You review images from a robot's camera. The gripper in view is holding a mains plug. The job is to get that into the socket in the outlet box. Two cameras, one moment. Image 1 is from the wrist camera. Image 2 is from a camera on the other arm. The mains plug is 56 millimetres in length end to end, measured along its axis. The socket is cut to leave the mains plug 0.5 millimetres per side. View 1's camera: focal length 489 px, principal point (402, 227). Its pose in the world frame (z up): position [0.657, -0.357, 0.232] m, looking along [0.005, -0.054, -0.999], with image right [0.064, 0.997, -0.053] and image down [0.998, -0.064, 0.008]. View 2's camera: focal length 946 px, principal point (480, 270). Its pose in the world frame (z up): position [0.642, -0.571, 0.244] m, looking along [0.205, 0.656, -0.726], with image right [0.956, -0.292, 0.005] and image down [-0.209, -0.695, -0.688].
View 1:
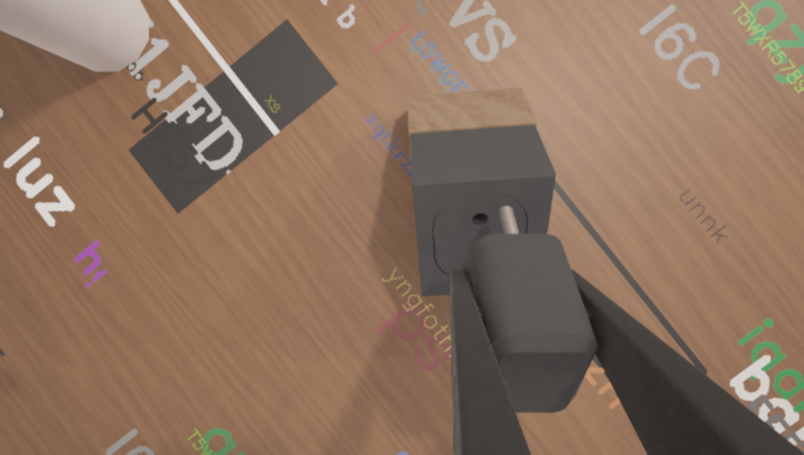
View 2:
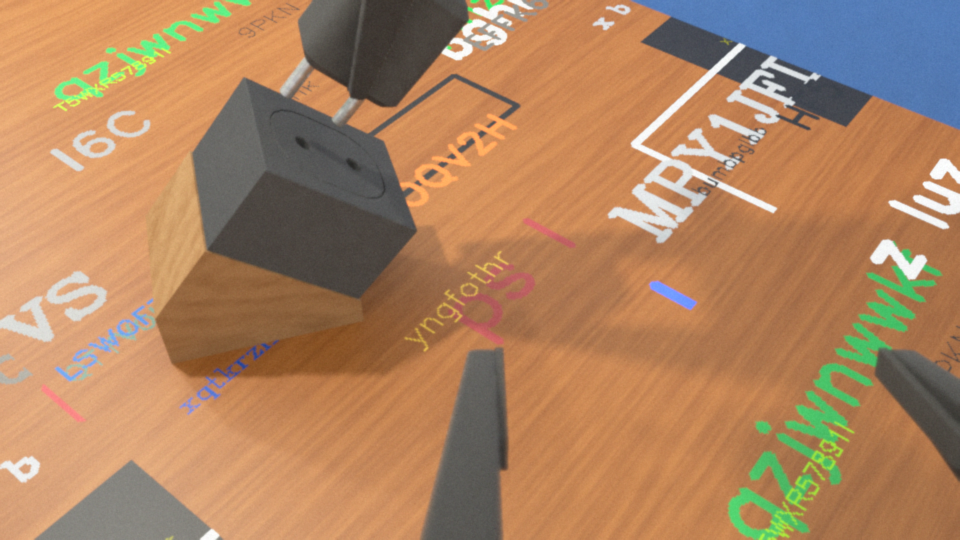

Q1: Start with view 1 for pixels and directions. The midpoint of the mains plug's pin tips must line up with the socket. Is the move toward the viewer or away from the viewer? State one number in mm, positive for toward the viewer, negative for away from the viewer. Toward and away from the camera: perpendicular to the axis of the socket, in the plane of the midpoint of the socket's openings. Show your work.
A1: View 1: tip at (501, 232), socket at (479, 240)
View 2: tip at (311, 109), socket at (329, 154)
Let g be the gap along the axis, d the offset away from view 1's camera, and s the offset to the right in view 1
s ≈ 7.9 mm
In view 1 it looks -1.5 mm out along the axis: 0.67 g + 0.74 d - 0.02 s = -1.5
In view 2 it looks -12.3 mm across the axis (right is positive): 0.75 d - 0.66 s = -12.3
Solving: g = 8.4 mm, d = -9.4 mm
Answer: -9.4

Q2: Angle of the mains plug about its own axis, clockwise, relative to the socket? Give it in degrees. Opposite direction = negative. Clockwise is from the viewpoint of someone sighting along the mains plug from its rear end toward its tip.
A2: +5

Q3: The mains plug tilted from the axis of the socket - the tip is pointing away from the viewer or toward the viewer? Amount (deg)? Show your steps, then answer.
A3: If it were straight, the mains plug would be seen about 42° from end-on
It's seen about 44° from end-on
Its rear end leans 44 - 42 = 2° away from the viewer, so its tip points toward the viewer
Answer: toward, 2°

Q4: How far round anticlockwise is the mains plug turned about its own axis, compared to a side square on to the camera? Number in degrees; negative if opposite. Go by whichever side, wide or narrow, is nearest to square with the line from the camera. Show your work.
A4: Across its tip, its midline runs from (495, 232) to (507, 232)
Square to the camera, that would run from (495, 233) to (507, 230)
So it's rolled about 17° clockwise
Answer: -17

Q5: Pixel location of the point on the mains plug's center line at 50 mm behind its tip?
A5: (531, 364)

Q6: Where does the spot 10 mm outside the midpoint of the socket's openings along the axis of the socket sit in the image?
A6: (483, 259)

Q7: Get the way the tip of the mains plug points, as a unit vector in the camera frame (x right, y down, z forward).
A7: [0.00, -0.67, 0.74]

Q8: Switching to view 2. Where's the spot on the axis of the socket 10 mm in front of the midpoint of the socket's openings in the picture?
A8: (347, 130)

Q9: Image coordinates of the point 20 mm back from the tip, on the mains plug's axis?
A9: (350, 61)

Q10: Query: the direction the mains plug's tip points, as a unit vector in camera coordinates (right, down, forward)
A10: [-0.64, 0.65, 0.40]

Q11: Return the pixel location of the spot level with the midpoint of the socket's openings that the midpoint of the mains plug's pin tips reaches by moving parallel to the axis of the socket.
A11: (296, 129)

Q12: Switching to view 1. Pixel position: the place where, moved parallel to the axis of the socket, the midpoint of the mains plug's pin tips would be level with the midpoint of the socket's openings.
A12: (497, 215)

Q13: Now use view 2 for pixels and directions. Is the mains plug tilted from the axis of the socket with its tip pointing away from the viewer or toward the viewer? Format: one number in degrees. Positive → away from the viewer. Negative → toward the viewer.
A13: -1

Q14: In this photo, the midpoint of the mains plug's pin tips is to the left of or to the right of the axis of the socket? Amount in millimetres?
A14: left, 12.3 mm

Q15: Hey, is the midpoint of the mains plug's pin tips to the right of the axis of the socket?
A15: no
